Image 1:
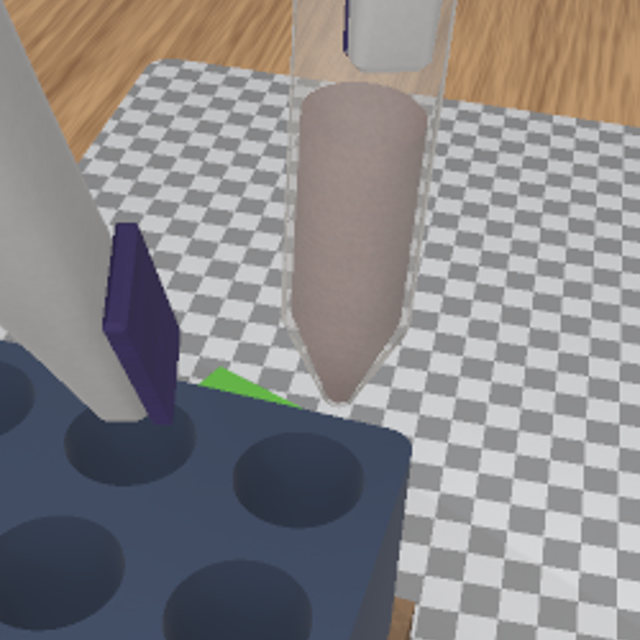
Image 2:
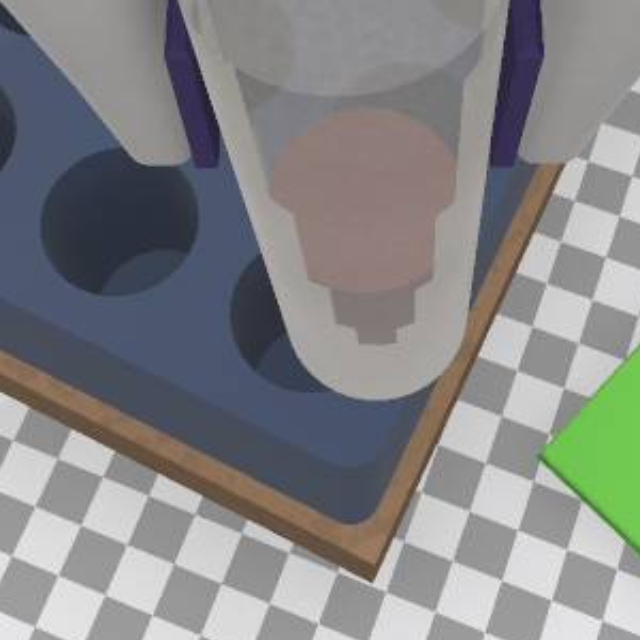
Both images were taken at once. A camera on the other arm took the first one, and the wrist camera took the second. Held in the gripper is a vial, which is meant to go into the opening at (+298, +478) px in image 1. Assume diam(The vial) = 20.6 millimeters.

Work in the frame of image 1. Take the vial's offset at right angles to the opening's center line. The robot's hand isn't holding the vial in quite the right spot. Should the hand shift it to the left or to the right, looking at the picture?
It should shift it to the left.
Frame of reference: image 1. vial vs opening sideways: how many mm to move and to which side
6.0 mm, left
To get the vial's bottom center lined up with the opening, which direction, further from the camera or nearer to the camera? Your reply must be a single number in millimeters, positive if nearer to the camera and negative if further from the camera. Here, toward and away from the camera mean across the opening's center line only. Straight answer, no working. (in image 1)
10.3
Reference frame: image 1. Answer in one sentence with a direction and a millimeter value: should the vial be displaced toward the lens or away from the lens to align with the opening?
It should be displaced 10.3 mm toward the lens.
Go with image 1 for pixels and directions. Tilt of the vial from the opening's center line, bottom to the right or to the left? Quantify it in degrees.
1 degree left
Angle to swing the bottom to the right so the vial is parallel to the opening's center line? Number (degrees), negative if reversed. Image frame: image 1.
1
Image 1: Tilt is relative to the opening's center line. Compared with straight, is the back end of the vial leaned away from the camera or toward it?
Toward the camera
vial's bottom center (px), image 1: (338, 396)
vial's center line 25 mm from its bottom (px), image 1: (349, 281)
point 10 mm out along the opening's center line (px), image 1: (300, 435)
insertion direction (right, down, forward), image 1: [-0.08, 0.74, 0.67]
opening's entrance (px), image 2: (311, 311)
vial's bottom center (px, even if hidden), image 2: (380, 350)
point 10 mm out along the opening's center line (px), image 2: (309, 288)
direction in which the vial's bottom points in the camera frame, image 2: [0.05, 0.40, 0.91]
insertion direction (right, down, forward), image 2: [0.01, 0.42, 0.91]
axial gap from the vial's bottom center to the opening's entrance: 9.4 mm
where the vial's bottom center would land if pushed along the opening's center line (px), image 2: (378, 369)
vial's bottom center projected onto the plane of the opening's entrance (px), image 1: (335, 436)
